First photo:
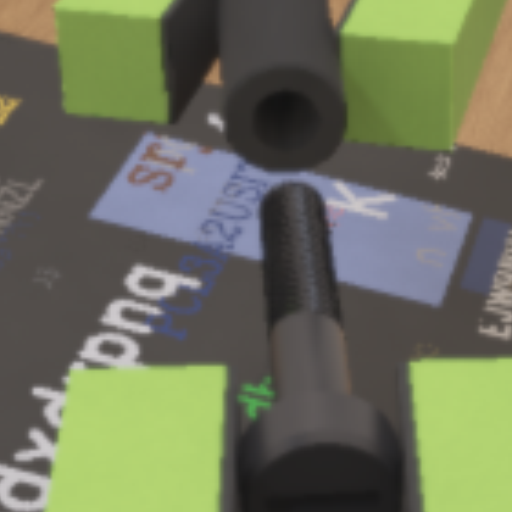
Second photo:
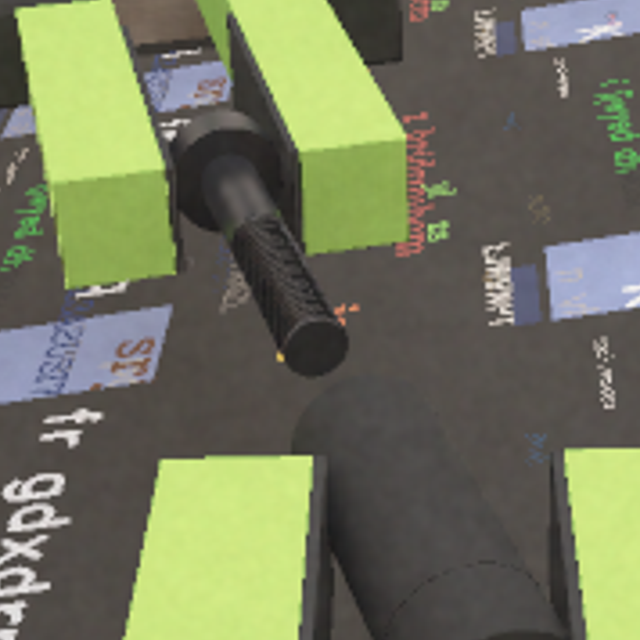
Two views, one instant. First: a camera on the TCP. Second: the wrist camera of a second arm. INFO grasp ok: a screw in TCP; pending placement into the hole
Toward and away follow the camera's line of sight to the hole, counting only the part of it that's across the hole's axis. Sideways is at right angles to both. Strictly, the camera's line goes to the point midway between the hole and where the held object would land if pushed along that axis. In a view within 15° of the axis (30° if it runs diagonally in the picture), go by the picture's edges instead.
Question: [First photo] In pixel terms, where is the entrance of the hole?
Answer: (285, 121)
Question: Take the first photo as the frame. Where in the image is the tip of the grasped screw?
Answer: (292, 208)
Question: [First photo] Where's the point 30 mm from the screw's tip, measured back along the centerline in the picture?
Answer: (314, 417)
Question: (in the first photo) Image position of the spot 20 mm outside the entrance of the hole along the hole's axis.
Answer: (297, 231)
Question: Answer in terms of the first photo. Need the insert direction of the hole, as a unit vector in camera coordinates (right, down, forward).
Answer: [-0.09, -0.58, 0.81]
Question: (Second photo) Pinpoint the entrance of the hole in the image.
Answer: (362, 436)
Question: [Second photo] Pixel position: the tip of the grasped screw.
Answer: (316, 348)
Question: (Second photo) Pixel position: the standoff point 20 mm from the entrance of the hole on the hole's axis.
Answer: (299, 316)
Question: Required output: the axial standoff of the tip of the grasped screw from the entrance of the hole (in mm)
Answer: 15 mm
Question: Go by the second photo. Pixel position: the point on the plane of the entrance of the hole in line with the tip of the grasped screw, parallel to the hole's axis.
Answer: (365, 442)
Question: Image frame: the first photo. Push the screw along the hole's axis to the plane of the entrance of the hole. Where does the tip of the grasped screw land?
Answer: (283, 126)
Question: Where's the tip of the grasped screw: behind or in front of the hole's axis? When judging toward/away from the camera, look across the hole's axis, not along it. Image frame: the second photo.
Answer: behind
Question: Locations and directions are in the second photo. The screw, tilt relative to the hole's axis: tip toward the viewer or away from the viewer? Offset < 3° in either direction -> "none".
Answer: none
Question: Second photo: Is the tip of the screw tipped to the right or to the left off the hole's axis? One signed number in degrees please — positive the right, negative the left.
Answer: 0
